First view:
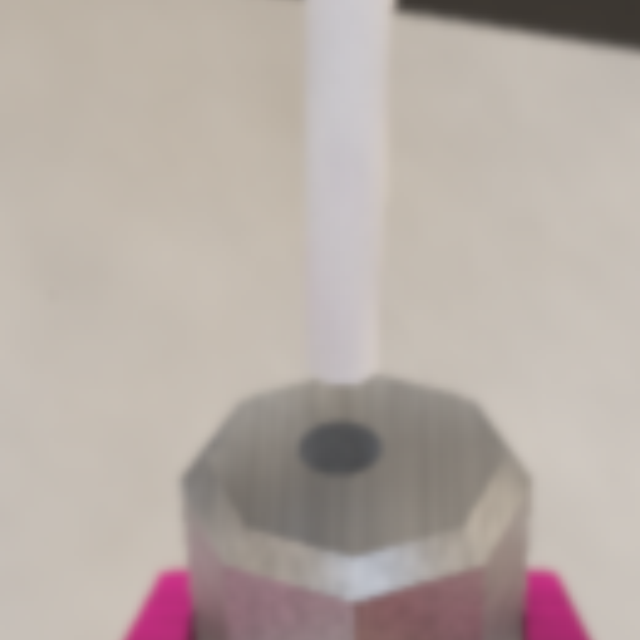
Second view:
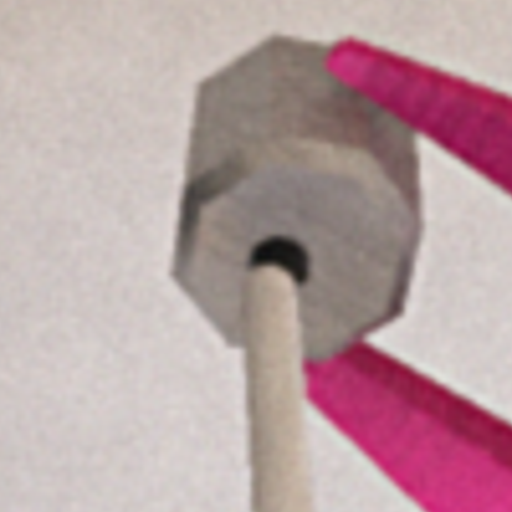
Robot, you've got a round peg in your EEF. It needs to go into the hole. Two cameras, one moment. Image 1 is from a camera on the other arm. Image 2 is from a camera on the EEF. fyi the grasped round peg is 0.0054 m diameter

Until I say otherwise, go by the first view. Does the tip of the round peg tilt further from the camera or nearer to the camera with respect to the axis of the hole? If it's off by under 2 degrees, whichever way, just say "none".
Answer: further
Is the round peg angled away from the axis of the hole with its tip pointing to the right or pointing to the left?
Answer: left
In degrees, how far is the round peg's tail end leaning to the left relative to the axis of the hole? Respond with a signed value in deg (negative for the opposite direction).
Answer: -2
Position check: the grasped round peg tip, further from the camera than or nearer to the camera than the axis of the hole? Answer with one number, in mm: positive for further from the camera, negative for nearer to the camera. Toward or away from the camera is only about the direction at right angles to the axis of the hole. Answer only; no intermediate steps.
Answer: 1.3
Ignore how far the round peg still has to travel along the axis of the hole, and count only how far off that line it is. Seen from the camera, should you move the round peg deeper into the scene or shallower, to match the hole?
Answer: Shallower
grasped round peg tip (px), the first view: [342, 361]
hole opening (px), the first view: [340, 447]
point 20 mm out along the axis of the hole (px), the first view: [334, 216]
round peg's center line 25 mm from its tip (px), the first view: [348, 53]
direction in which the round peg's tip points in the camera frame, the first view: [-0.03, 0.69, 0.73]
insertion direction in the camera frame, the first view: [0.00, 0.73, 0.69]
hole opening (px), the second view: [279, 264]
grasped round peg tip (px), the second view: [267, 290]
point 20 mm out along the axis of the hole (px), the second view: [274, 368]
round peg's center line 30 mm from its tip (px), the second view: [280, 462]
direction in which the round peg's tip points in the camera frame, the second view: [-0.07, -0.62, 0.78]
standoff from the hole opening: 7.0 mm
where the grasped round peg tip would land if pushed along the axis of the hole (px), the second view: [269, 256]
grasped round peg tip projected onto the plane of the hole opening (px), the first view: [344, 436]
